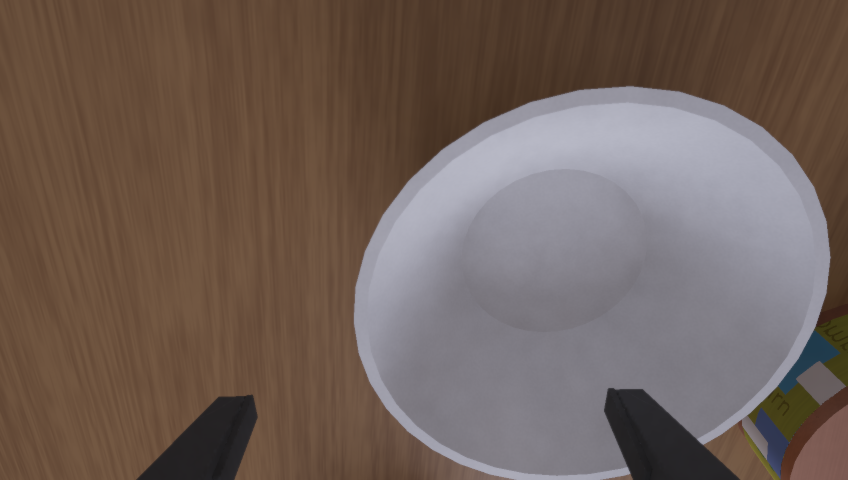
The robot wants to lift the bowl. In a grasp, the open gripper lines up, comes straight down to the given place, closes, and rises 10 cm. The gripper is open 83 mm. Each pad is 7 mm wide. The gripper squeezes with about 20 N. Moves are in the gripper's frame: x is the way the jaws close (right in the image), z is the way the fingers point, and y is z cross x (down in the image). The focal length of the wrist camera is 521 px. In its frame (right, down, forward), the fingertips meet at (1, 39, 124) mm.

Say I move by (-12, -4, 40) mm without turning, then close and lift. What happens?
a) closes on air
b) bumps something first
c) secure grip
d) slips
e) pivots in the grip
e

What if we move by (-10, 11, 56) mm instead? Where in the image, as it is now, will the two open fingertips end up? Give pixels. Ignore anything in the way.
(279, 312) and (521, 307)

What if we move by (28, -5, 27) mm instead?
(379, 321) and (677, 315)
